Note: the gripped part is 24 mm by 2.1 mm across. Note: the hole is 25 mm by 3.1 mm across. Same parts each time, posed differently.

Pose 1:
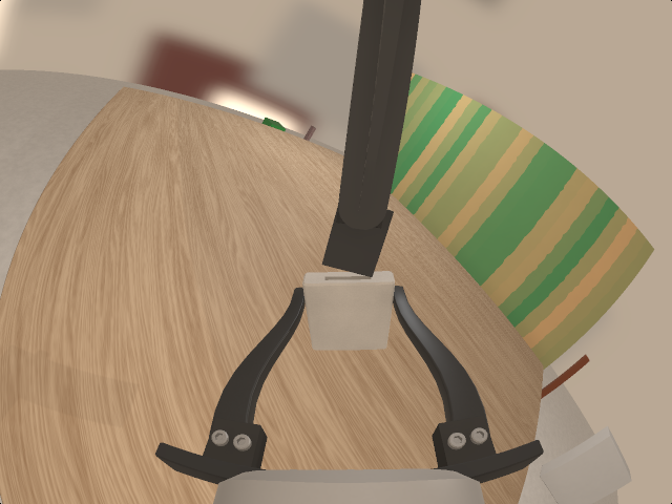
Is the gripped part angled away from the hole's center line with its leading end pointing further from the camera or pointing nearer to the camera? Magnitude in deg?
Nearer, 12.4°
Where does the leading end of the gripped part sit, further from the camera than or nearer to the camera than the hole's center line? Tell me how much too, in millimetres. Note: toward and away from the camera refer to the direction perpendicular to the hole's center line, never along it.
Nearer, 14.9 mm
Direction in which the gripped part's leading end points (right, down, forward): [-0.26, 0.92, 0.30]

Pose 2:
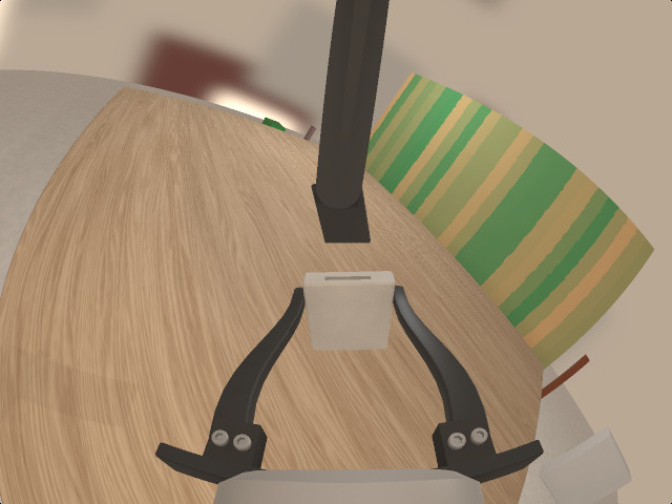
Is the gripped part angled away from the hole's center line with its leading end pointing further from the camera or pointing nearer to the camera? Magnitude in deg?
Further, 2.1°
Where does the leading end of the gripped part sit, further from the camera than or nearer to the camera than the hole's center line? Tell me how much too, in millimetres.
Further, 3.0 mm
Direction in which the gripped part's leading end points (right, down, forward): [0.19, 0.83, 0.52]

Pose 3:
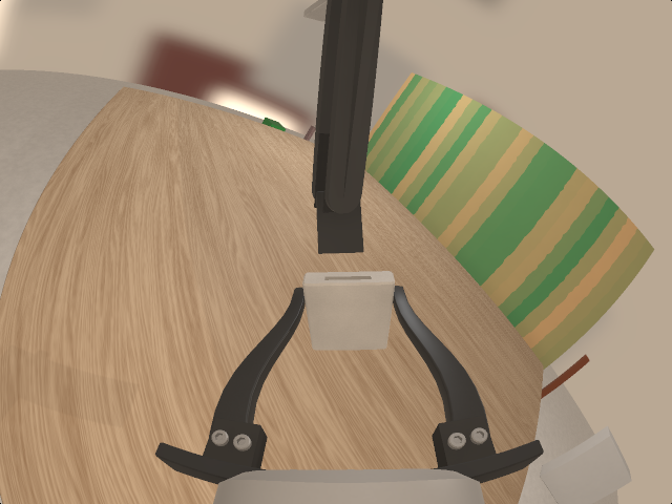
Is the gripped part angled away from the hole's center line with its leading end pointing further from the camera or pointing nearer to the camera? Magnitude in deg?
Nearer, 33.8°
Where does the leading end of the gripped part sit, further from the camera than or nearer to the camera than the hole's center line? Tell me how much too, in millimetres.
Further, 0.2 mm
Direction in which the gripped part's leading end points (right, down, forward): [0.05, 1.00, -0.07]

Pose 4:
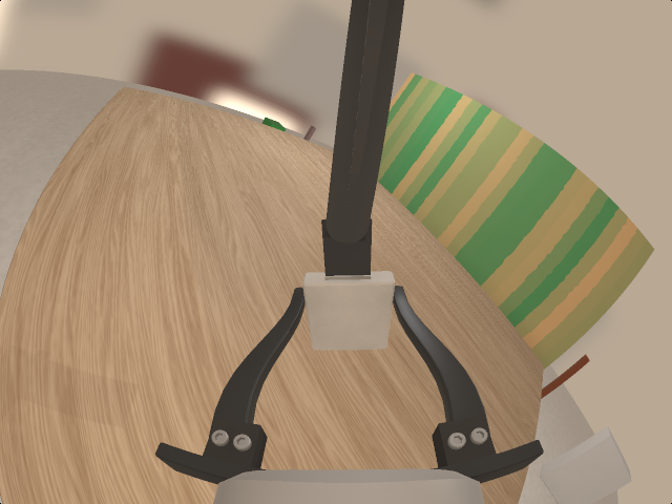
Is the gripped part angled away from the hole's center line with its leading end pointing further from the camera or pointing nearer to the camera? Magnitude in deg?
0.0°
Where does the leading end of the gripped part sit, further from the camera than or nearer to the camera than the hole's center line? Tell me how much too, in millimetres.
0.0 mm
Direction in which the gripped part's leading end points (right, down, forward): [0.04, 0.86, 0.50]

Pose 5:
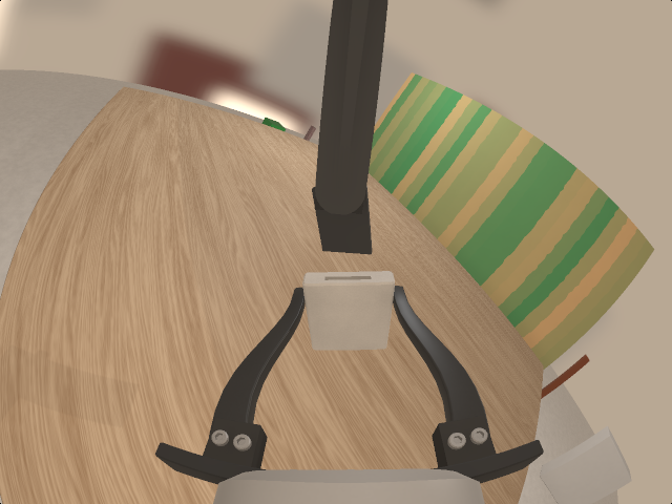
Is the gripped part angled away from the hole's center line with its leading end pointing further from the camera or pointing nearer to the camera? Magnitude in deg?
Further, 1.8°
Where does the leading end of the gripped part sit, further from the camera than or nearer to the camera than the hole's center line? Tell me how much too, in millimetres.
Nearer, 8.0 mm
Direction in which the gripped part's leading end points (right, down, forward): [0.13, 0.84, 0.52]

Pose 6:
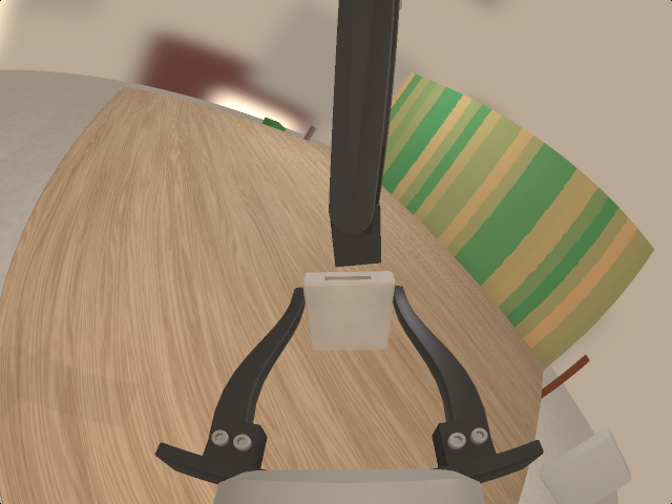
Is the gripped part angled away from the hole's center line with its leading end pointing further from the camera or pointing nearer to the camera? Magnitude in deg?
Nearer, 0.1°
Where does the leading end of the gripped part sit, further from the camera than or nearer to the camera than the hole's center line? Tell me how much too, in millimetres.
Further, 0.4 mm
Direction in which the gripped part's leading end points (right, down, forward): [0.09, 0.86, 0.50]

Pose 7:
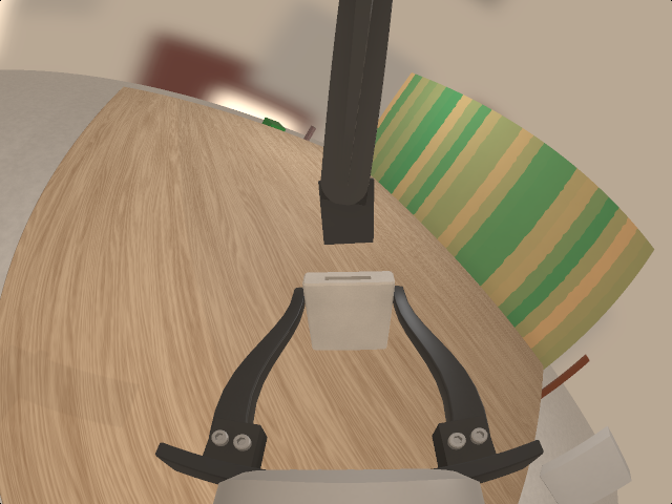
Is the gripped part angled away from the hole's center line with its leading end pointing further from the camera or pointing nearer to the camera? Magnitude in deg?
Further, 3.2°
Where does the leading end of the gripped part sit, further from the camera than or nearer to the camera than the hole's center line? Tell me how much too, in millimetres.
Nearer, 2.4 mm
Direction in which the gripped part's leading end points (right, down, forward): [0.06, 0.84, 0.55]

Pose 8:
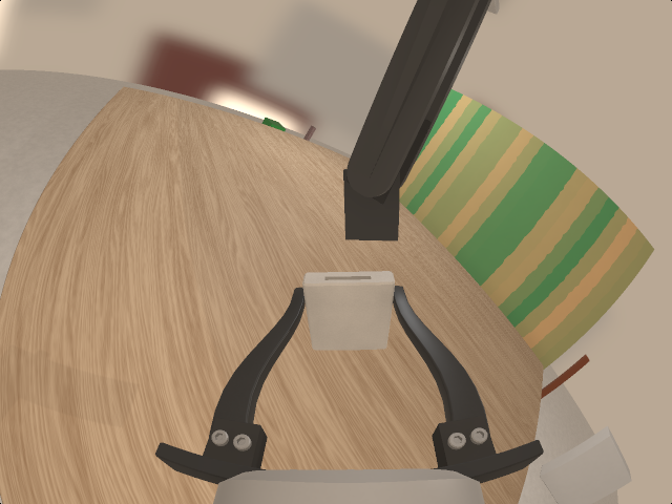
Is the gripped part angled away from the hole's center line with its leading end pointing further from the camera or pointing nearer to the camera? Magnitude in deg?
Nearer, 7.4°
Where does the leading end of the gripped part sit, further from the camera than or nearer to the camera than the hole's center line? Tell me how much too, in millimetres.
Nearer, 8.3 mm
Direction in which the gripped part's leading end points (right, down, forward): [0.04, 0.92, 0.38]
